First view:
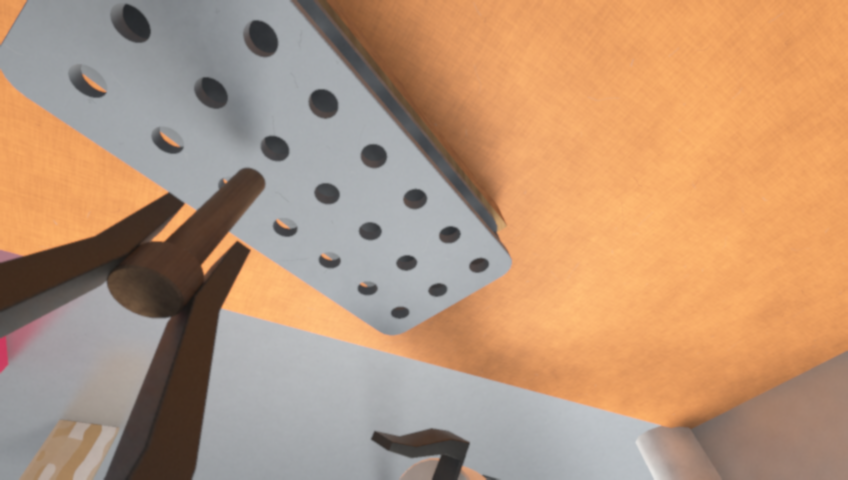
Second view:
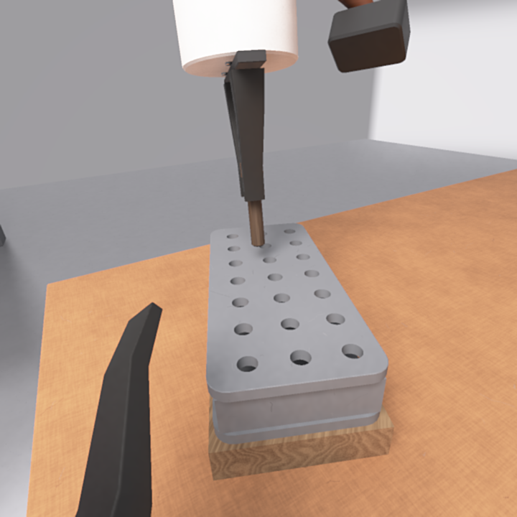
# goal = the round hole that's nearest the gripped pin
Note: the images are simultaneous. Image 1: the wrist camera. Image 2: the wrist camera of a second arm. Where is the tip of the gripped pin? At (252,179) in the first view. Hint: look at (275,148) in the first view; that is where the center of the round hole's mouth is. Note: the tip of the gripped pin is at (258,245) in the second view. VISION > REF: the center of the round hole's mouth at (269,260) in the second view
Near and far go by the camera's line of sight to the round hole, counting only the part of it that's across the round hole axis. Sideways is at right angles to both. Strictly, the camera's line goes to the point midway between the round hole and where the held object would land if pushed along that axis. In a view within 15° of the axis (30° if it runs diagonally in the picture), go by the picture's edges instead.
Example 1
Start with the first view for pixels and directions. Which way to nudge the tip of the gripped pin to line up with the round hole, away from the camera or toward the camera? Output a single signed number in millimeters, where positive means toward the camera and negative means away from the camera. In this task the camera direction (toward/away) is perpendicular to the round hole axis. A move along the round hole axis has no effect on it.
8.4

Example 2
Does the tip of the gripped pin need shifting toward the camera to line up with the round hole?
Yes

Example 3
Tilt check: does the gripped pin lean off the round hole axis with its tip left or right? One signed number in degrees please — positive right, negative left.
7

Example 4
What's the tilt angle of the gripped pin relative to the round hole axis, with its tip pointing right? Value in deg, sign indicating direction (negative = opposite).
7

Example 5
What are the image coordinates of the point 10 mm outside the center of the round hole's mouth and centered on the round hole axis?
(269,160)

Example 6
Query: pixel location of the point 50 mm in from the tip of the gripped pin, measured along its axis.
(177,259)

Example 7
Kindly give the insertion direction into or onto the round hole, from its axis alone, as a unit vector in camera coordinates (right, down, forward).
[-0.09, -0.62, 0.78]

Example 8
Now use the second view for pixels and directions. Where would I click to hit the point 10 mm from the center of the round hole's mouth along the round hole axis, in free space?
(269,248)

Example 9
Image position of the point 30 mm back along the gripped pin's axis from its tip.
(255,207)

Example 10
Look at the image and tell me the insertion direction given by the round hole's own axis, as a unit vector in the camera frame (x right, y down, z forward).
[0.04, 0.89, 0.45]

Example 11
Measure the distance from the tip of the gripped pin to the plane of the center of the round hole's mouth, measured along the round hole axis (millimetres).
14.3 mm

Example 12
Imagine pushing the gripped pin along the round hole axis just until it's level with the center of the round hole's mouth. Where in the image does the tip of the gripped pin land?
(259,261)

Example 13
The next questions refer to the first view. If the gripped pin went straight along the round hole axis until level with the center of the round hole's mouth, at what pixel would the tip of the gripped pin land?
(262,162)
